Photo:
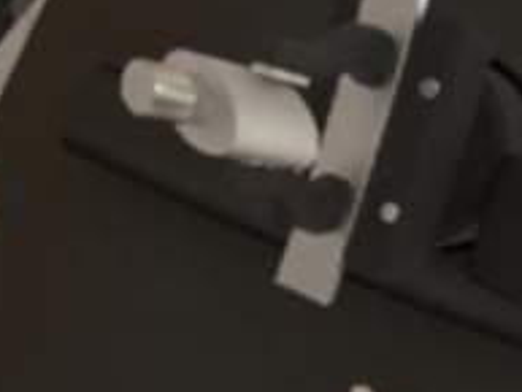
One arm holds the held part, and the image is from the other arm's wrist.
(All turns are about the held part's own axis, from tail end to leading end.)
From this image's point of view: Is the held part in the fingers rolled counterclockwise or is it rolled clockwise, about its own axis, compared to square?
Clockwise
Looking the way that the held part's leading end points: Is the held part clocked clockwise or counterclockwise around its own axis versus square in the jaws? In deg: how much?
Counterclockwise, 19.8°
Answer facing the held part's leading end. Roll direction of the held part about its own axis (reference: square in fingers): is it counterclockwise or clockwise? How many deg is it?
Clockwise, 19.8°
